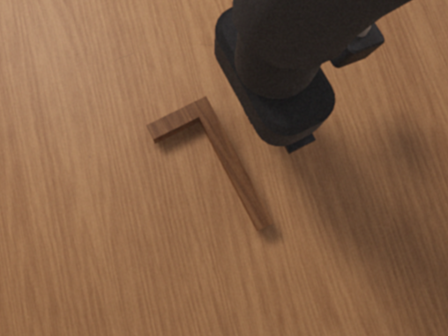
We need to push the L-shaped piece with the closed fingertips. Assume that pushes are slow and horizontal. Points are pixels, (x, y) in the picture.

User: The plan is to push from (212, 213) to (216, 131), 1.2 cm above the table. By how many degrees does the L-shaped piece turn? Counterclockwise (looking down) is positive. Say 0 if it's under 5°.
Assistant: 0
